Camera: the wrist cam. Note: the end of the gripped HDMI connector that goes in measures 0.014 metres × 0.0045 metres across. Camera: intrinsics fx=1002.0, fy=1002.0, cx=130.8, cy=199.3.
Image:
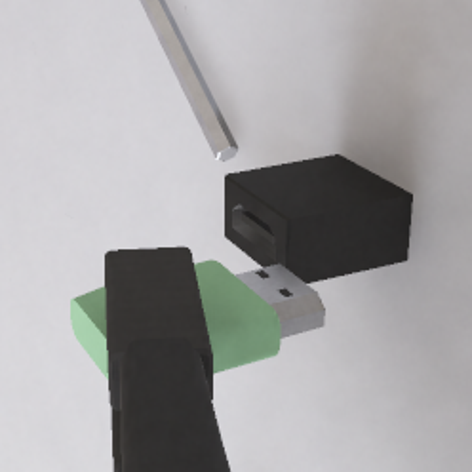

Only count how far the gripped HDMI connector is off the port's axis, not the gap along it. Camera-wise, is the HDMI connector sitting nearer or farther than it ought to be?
nearer
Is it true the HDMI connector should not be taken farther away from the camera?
No
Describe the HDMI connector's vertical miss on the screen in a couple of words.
Too far down
